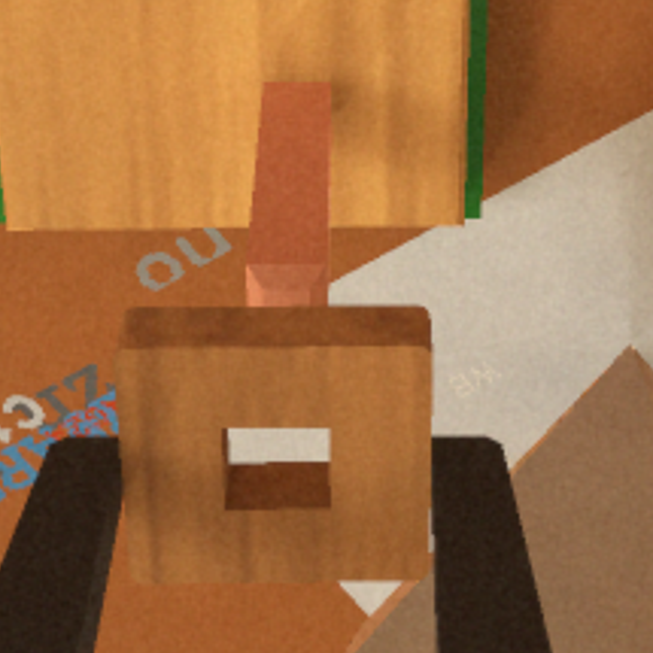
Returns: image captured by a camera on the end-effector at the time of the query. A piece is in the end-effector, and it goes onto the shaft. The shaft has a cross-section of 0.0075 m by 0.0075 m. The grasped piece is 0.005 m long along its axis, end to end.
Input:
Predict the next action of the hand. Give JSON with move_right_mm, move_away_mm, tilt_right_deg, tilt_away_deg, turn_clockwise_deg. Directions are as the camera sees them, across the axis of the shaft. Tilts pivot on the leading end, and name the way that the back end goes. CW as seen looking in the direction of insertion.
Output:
{"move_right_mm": 0.1, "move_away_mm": 0.1, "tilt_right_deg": 0, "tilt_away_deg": 0, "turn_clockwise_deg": 0}
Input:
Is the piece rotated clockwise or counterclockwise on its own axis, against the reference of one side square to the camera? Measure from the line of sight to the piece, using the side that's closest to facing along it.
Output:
counterclockwise
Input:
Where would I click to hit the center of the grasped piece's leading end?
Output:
[279, 422]
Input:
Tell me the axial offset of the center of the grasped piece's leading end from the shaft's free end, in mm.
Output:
14.1 mm
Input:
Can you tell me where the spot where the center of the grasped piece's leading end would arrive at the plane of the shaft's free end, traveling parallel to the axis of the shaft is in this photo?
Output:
[286, 307]
